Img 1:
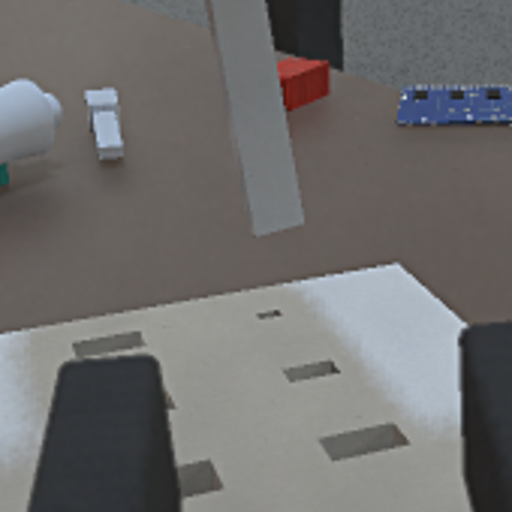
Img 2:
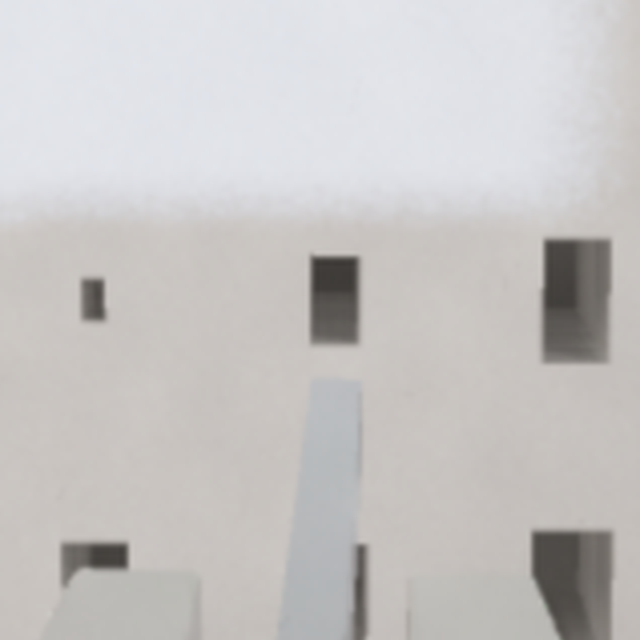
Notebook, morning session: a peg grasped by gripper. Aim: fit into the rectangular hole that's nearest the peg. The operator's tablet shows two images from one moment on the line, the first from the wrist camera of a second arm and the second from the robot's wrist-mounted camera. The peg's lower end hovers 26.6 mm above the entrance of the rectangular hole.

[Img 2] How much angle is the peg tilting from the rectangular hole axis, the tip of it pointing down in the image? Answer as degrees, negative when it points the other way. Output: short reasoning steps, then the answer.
Tip at (336, 426)
30 mm back along its center line: (320, 598)
If it were straight, that would be at (341, 551)
The difference has a component of 48.2 px down in the image
At about 14.3 px/mm, that's 48.2 / 14.3 = 3.4 mm
Its rear end leans asin(3.4 / 30) = 7° that way, so its tip points up in the image
Answer: -7

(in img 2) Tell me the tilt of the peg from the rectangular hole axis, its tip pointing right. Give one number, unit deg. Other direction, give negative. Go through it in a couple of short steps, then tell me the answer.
Tip at (336, 426)
30 mm back along its center line: (320, 598)
If it were straight, that would be at (341, 551)
The difference has a component of 20.9 px left
At about 14.83 px/mm, that's 20.9 / 14.83 = 1.4 mm
Its rear end leans asin(1.4 / 30) = 3° that way, so its tip points right
Answer: 3

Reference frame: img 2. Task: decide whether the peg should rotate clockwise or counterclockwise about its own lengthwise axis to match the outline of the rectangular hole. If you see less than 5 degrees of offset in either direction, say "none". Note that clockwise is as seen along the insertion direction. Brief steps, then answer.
Across its tip, its midline runs from (311, 426) to (361, 426)
Matched to the rectangular hole, that would run from (311, 426) to (361, 426)
So it's rolled about 0°
Answer: none

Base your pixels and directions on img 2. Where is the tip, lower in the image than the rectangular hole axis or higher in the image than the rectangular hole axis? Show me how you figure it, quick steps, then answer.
Tip at (336, 426), rectangular hole at (335, 300)
Gap along the axis ≈ 26.6 mm
Pushed straight in, it lands at (333, 348)
Its miss has a component of 47.8 px down in the image
Scale that way ≈ 10.21 px/mm
Offset = 47.8 / 10.21 = 4.7 mm
Answer: Lower

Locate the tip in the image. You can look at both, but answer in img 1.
(276, 226)

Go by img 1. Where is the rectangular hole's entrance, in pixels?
(310, 371)

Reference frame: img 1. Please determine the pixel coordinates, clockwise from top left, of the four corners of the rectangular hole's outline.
(281, 369), (330, 359), (340, 372), (290, 382)

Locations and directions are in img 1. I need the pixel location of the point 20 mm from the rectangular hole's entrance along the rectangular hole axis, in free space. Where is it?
(305, 260)

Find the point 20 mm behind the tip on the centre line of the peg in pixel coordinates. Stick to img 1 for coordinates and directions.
(254, 108)

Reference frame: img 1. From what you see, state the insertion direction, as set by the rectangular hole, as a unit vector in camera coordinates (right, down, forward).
[0.06, 0.97, 0.25]

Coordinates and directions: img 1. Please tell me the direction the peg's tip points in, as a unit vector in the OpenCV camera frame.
[0.18, 0.96, 0.24]

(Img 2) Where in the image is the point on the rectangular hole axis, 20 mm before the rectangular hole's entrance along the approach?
(337, 351)

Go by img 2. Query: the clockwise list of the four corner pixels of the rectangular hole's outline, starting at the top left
(310, 254), (359, 255), (359, 346), (310, 345)

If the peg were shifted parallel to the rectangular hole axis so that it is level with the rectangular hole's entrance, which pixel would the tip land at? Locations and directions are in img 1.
(284, 376)
